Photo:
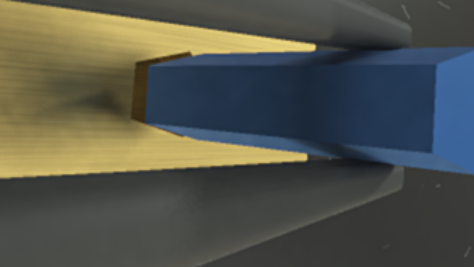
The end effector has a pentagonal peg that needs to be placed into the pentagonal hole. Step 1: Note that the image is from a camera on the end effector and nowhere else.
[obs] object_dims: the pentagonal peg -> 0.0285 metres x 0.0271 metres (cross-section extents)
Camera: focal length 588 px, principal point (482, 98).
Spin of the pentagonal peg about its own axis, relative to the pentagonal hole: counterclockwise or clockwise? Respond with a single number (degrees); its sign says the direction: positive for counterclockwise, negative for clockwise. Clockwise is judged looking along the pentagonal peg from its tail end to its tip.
1
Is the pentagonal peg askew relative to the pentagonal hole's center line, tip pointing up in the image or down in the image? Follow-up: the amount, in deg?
0°
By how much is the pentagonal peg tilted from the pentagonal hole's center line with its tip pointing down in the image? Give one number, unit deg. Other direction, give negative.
0
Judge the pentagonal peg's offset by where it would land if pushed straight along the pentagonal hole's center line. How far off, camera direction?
4.6 mm too close to the camera.
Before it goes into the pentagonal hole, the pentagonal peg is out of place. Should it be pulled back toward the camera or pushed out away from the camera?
Pushed out
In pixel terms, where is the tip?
(185, 96)
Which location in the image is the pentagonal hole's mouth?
(172, 93)
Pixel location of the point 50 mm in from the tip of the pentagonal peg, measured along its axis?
(283, 101)
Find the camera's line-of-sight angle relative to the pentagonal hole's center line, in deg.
28°
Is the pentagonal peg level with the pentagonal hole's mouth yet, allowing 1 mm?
no
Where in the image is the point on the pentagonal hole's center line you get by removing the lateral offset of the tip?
(199, 94)
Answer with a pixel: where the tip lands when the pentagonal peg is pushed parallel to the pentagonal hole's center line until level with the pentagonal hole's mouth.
(159, 94)
